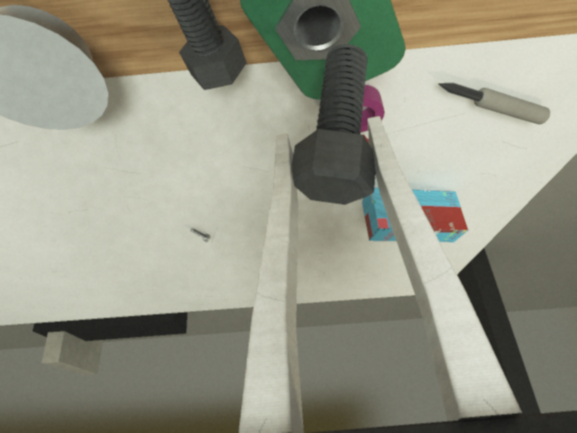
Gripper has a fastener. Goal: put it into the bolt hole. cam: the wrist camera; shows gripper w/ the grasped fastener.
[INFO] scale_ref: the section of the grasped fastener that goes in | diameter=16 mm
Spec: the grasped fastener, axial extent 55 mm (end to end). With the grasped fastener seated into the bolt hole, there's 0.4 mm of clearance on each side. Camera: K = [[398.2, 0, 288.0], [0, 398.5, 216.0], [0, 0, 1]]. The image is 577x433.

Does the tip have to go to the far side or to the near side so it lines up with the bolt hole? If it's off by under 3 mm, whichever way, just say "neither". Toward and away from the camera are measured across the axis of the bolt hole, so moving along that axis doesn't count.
Near side
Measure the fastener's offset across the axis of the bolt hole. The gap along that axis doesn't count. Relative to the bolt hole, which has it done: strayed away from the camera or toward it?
away
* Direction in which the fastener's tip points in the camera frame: [0.14, -0.94, 0.32]
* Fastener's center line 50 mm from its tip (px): (332, 177)
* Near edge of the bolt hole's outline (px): (314, 8)
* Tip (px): (346, 58)
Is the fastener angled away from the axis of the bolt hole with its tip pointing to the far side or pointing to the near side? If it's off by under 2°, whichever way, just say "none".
Near side
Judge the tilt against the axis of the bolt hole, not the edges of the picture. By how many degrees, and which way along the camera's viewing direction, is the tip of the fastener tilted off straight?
7° toward the camera
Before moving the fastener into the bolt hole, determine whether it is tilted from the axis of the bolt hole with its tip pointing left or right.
Right
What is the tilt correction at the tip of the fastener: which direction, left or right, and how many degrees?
Left, 15°
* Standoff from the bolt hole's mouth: 8.1 mm
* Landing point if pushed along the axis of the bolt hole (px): (343, 44)
